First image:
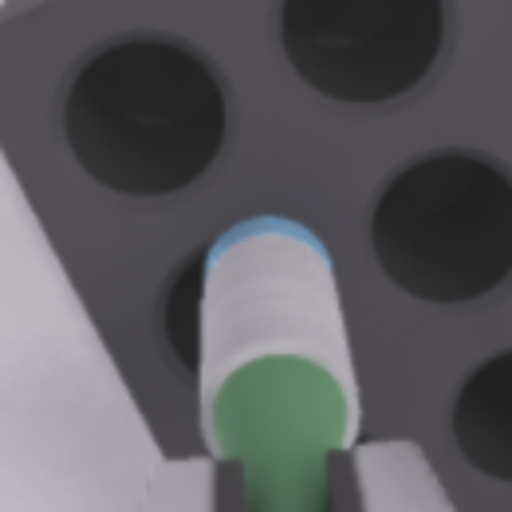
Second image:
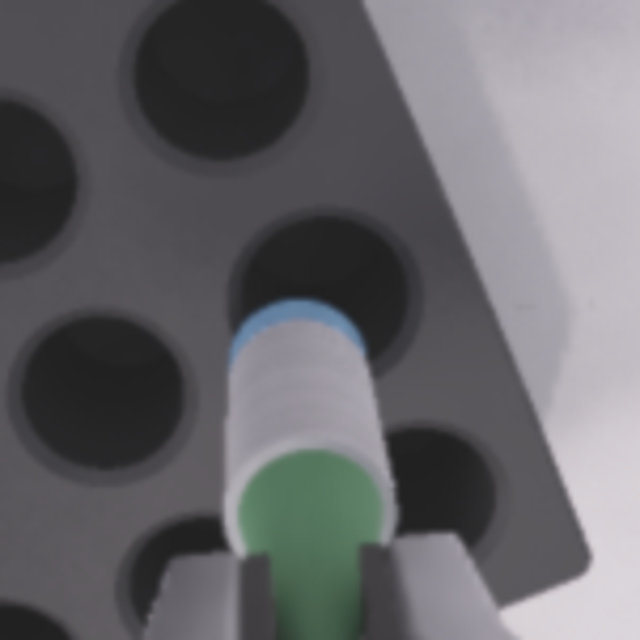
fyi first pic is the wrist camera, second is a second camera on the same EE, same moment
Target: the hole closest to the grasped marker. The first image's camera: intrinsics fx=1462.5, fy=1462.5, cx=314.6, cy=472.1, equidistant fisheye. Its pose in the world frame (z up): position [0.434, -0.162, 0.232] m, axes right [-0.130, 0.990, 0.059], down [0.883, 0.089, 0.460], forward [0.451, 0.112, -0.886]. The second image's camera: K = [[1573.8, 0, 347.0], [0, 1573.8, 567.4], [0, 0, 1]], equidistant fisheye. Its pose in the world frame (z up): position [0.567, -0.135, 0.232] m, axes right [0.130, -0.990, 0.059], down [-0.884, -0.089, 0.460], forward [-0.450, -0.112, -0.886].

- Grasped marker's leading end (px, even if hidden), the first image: [267, 275]
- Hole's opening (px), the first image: [241, 322]
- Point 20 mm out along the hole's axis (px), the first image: [243, 380]
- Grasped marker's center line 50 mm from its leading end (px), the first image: [281, 437]
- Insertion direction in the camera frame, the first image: [-0.06, -0.46, 0.89]
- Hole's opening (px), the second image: [325, 302]
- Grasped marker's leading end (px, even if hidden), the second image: [297, 362]
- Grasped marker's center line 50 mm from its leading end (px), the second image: [312, 538]
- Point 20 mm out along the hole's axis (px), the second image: [333, 355]
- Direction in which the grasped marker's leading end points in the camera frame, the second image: [-0.06, -0.46, 0.89]
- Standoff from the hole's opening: 1.7 mm
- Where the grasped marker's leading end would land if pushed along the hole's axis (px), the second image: [296, 358]
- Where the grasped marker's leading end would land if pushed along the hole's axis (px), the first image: [267, 271]
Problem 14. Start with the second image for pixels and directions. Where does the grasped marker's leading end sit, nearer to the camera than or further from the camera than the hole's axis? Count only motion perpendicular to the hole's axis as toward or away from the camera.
Further
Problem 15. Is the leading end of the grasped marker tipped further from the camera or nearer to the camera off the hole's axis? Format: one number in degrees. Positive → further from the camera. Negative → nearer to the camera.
0
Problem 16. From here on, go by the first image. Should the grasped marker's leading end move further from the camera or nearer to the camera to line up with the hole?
Further
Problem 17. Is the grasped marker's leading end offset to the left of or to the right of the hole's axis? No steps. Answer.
Right
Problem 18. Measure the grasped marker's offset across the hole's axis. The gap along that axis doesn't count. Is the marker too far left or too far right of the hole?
right
